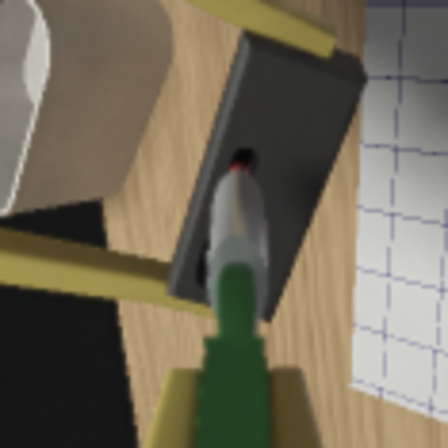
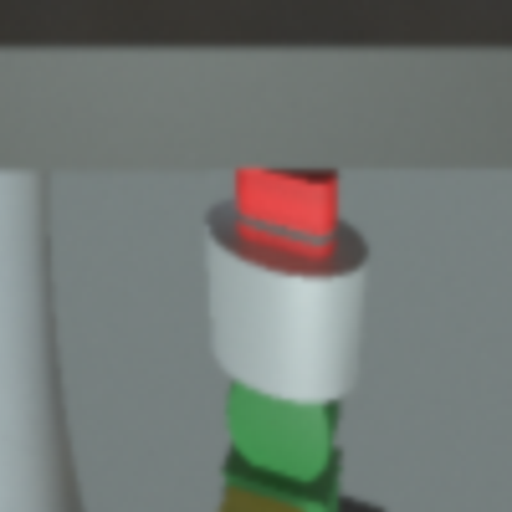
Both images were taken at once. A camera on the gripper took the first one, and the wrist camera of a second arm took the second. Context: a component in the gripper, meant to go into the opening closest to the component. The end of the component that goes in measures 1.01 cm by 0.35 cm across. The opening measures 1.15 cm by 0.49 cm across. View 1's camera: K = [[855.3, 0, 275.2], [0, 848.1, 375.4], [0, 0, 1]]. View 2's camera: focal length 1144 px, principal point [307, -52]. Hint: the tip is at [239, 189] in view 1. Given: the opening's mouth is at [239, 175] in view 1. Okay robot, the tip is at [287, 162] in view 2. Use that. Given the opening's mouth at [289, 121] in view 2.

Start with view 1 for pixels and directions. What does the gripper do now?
Roll the component 18.4° clockwise, as seen from its tail end. Then push it straight in.

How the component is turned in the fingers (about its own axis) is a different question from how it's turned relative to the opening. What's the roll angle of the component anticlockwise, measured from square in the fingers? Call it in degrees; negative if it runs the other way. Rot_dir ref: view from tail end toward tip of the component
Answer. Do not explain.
0.0

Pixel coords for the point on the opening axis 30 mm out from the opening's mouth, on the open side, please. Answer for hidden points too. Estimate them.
[239, 249]

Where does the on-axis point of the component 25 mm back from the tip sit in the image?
[238, 253]

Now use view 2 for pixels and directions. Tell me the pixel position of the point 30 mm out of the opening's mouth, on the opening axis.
[287, 304]

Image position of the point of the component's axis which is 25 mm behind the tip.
[285, 309]

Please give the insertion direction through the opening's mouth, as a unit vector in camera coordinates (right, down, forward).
[0.02, -0.76, -0.65]

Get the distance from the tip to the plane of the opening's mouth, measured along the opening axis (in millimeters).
6

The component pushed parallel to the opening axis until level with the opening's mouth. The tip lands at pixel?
[287, 121]

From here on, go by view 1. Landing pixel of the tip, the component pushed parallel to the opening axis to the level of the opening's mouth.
[239, 177]

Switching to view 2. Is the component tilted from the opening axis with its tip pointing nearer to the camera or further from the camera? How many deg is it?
0.1° further
